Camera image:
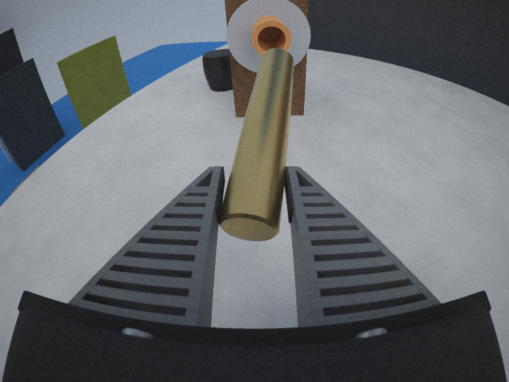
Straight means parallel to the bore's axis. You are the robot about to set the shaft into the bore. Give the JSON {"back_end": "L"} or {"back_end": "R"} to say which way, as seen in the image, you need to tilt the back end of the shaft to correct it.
{"back_end": "R"}
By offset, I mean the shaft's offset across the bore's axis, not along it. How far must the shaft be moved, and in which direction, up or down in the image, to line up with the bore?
5.3 mm up
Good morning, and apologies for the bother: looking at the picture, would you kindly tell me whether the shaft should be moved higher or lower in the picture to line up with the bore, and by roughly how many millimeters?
Higher, by 5.3 mm
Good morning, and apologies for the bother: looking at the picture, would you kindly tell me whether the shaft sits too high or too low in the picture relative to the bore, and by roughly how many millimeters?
Too low, by 5.3 mm
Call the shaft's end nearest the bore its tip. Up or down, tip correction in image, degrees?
Down 12°
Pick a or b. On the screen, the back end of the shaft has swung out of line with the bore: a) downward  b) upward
a
